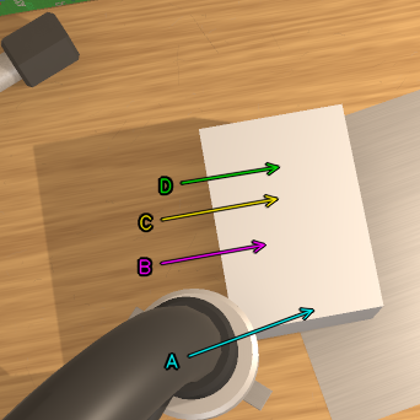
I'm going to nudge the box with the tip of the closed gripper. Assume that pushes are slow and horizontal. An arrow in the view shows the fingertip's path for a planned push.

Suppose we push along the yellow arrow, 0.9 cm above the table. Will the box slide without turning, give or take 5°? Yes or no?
No
